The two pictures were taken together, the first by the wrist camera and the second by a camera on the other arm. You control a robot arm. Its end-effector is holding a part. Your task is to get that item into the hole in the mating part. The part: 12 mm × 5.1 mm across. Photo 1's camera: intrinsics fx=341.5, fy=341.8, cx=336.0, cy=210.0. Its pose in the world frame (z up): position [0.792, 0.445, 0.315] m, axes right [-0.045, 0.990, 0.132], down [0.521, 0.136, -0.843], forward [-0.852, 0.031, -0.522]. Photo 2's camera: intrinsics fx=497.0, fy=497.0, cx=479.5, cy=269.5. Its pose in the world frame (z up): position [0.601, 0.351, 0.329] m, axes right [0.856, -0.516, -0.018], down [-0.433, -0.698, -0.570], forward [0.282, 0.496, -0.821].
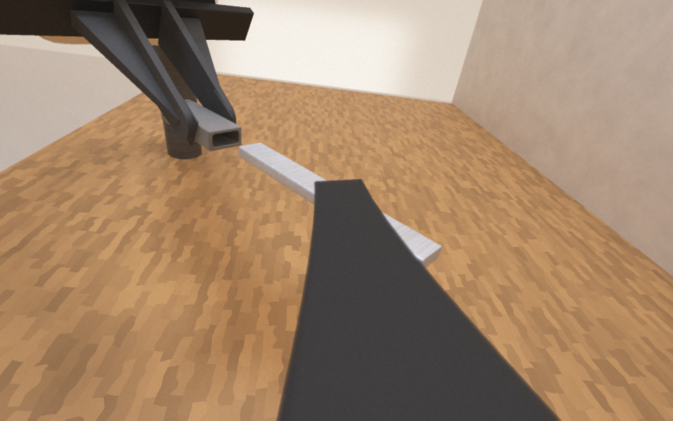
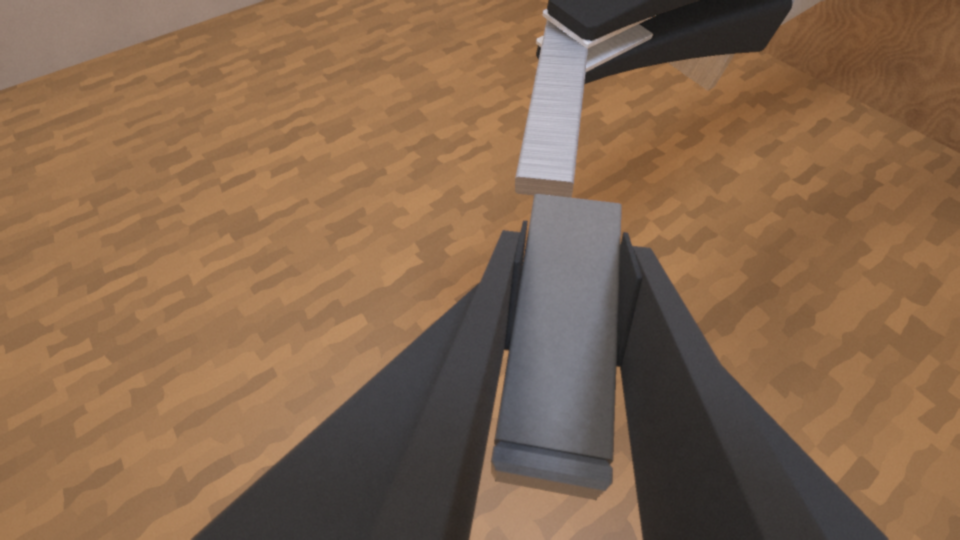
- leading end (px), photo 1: [250, 149]
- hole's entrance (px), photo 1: [226, 138]
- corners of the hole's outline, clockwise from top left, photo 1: [212, 134], [238, 130], [239, 142], [213, 147]
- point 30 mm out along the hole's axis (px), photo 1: [266, 162]
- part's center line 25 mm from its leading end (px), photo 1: [285, 171]
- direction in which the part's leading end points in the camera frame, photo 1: [-0.71, -0.45, 0.54]
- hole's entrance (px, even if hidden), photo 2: [574, 213]
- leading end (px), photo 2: [543, 187]
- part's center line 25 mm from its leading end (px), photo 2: [555, 111]
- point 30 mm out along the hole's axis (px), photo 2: [584, 111]
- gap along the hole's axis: 8.7 mm
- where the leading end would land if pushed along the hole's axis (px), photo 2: [538, 219]
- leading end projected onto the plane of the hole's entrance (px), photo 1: [239, 143]

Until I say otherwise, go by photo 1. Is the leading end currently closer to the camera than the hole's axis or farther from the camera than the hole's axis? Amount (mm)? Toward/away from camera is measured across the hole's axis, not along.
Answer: 7.3 mm farther

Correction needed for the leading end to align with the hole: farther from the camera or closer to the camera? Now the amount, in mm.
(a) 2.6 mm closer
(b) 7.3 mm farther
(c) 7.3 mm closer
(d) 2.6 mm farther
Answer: c

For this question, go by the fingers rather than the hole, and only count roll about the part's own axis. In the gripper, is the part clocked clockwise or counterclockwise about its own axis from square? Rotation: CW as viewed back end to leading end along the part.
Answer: clockwise

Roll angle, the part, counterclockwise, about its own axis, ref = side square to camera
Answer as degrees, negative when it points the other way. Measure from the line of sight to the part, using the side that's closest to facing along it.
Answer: 35

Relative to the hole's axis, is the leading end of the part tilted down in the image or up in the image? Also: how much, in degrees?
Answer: 1 deg up

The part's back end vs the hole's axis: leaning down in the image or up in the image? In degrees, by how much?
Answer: 1 deg down

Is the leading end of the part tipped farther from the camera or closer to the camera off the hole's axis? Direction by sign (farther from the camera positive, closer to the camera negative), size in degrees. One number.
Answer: -1
